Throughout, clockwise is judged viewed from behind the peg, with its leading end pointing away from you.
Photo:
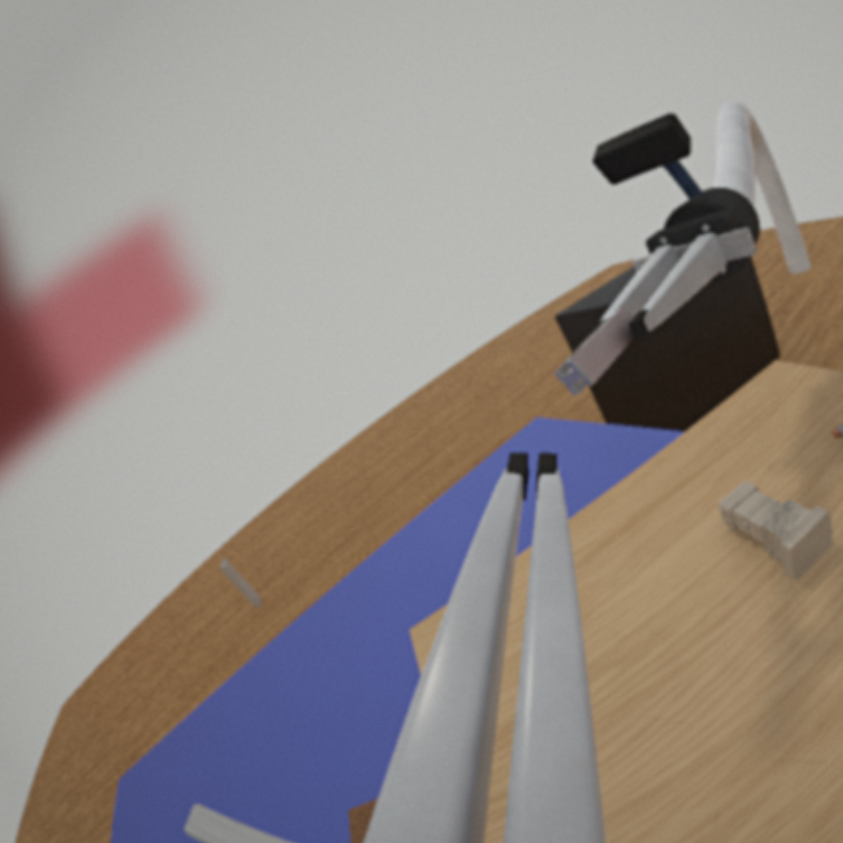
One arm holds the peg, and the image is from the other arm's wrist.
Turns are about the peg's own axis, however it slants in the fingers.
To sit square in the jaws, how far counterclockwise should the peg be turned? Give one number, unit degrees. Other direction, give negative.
22
